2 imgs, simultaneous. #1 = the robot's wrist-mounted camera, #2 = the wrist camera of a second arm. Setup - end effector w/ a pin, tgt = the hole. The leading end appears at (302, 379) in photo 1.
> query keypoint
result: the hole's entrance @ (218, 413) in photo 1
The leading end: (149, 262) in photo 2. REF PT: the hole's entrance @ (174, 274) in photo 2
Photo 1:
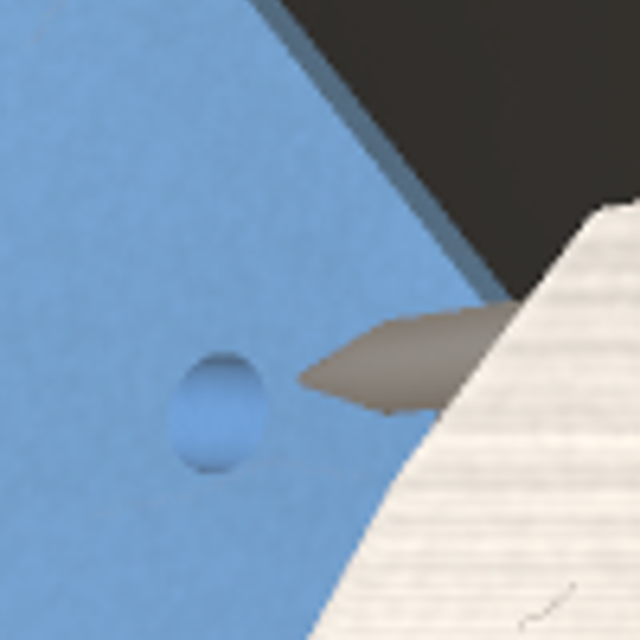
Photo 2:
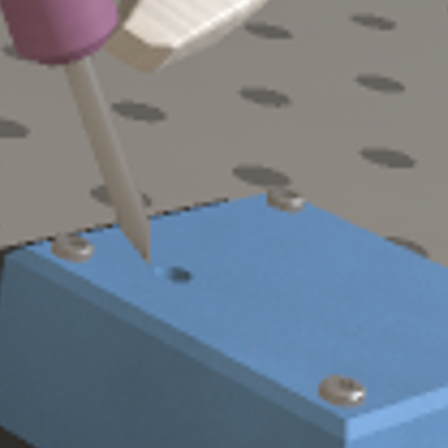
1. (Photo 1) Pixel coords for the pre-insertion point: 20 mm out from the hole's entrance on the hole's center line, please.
(358, 420)
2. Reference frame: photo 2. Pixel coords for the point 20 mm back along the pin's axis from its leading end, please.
(96, 115)
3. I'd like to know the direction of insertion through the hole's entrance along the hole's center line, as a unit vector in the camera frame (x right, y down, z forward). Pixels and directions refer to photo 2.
[-0.16, 0.94, 0.31]
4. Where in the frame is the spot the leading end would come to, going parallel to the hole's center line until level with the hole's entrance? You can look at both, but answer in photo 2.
(147, 274)
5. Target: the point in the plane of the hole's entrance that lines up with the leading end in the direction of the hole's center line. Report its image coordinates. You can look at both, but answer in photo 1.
(293, 378)
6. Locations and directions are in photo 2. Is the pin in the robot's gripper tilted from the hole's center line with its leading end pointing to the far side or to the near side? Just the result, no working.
Far side
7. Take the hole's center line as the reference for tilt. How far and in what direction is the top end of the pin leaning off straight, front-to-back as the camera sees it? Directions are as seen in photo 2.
8° toward the camera
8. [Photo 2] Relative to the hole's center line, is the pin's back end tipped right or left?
Left
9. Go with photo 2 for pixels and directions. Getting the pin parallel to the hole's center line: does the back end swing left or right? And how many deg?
27 deg right
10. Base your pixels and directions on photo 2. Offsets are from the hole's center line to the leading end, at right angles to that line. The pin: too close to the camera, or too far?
Too close
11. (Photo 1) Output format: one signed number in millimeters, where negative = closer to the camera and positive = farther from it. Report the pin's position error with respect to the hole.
3
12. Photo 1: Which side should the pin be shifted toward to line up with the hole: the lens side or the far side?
the lens side
